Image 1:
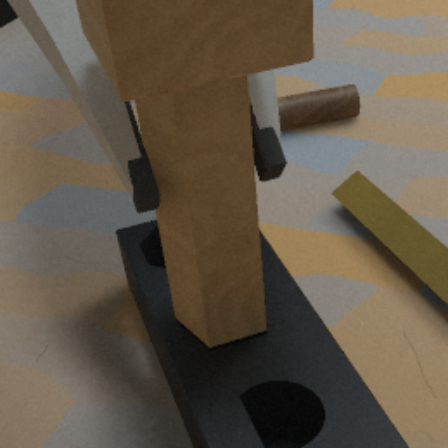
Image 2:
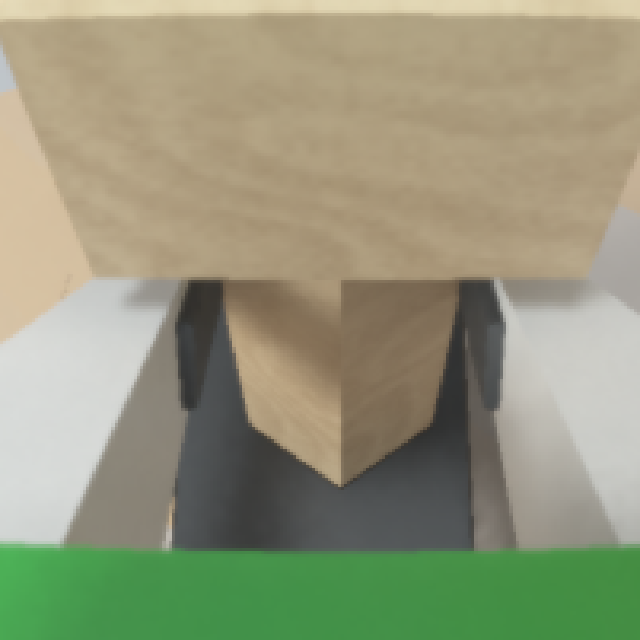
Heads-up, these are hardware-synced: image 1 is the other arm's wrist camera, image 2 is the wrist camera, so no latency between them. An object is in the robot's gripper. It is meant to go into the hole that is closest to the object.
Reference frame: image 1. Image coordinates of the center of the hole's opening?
[225, 317]

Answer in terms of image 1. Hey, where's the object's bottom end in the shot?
[225, 313]

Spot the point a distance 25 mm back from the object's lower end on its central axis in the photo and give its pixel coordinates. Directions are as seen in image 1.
[217, 256]

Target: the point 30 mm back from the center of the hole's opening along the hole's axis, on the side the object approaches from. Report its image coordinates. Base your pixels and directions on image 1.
[216, 247]

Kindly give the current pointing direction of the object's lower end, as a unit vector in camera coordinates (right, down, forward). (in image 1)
[0.07, 0.74, 0.67]

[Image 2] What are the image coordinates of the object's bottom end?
[340, 396]

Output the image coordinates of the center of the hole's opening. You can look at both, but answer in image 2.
[340, 400]

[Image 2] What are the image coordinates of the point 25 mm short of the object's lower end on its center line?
[340, 341]

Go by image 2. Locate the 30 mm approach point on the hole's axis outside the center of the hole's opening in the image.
[340, 333]

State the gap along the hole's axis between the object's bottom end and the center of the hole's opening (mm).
1.7

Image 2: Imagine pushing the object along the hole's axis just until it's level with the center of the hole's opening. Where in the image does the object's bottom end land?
[340, 400]

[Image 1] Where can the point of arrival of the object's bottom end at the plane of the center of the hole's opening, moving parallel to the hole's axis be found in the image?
[225, 317]

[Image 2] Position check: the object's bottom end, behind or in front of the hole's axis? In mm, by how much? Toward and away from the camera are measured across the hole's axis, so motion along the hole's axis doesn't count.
0.0 mm
